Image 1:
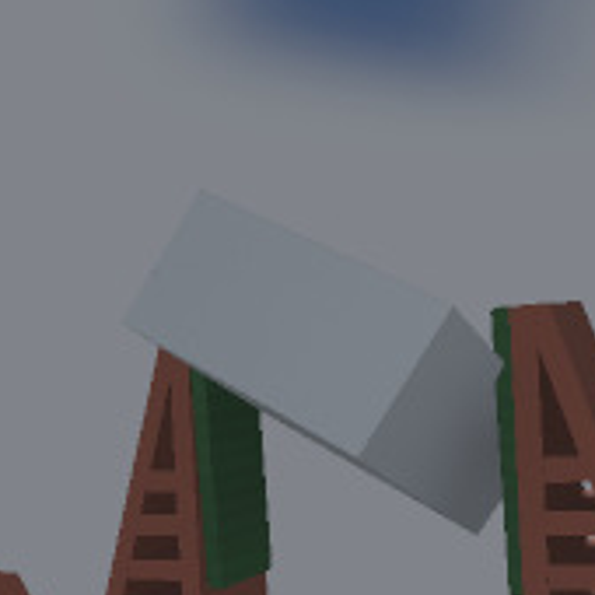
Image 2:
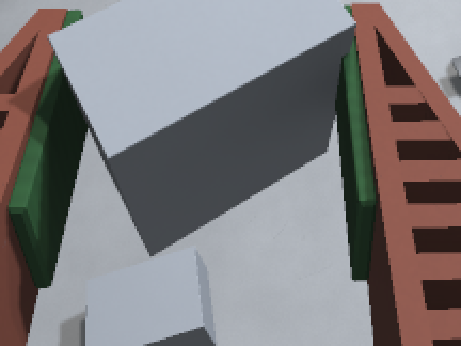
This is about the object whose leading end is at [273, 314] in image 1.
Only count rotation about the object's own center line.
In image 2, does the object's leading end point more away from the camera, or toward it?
Away

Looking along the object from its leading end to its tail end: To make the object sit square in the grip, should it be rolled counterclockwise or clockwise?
Counterclockwise

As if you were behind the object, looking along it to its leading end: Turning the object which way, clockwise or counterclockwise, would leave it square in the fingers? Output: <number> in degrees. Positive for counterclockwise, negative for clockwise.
-30

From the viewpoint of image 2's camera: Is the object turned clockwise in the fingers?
No
